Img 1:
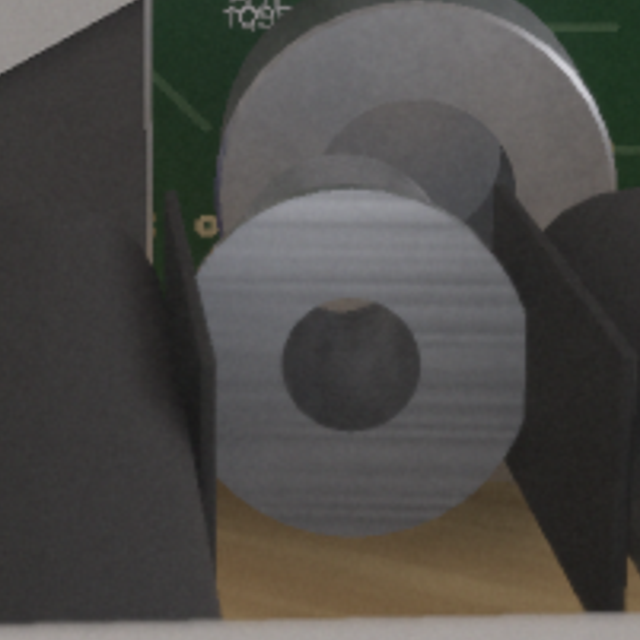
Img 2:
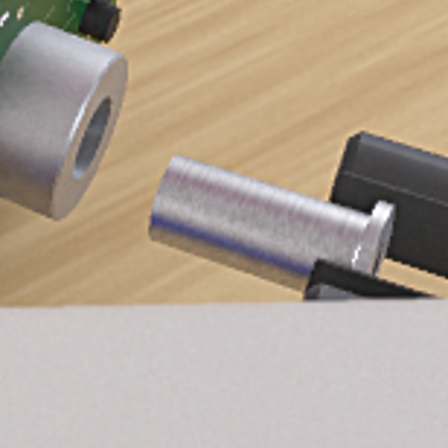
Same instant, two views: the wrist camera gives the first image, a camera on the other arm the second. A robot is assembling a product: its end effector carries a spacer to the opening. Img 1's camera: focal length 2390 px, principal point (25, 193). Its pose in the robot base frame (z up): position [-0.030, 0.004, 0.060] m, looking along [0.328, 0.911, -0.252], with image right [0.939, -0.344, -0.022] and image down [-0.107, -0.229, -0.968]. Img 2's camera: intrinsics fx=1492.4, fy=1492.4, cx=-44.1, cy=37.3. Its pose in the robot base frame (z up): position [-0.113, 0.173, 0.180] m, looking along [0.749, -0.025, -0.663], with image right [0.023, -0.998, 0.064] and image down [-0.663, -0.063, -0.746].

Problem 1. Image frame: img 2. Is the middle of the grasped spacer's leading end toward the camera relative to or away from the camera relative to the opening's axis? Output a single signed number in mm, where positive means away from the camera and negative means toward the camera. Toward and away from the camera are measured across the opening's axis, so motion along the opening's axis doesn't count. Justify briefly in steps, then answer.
Img 2: tip at (166, 197), opening at (92, 138)
Img 1: tip at (341, 258), opening at (413, 197)
Let g be the gap along the axis, d the offset away from img 2's camera, and s the offset downward in img 2
s ≈ 4.0 mm
In img 2 it looks 13.3 mm out along the axis: 0.98 g + 0.21 d = 13.3
In img 1 it looks 3.0 mm out along the axis: 0.26 g + 0.81 d + 0.52 s = 3.0
Solving: g = 14.3 mm, d = -3.5 mm
Answer: -3.5

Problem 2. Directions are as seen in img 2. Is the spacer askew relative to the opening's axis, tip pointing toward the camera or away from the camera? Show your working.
If it were straight, the spacer would be seen about 82° from end-on
It's seen about 77° from end-on
Its tail end leans 82 - 77 = 5° toward the camera, so its tip points away from the camera
Answer: away

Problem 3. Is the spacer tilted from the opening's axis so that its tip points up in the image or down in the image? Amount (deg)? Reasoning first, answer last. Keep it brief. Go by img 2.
Tip at (166, 197)
30 mm back along its center line: (366, 264)
If it were straight, that would be at (361, 278)
The difference has a component of 15.3 px up in the image
At about 7.08 px/mm, that's 15.3 / 7.08 = 2.2 mm
Its tail end leans asin(2.2 / 30) = 4° that way, so its tip points down in the image
Answer: down, 4°
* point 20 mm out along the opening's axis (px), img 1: (428, 280)
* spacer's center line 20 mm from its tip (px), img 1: (347, 320)
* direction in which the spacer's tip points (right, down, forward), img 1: [0.11, -0.15, 0.98]
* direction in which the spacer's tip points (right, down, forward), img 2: [-0.88, -0.27, 0.38]
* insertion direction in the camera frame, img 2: [-0.88, -0.35, 0.31]
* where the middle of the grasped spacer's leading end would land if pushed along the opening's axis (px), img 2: (78, 161)
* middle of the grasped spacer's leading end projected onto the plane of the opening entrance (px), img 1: (338, 200)
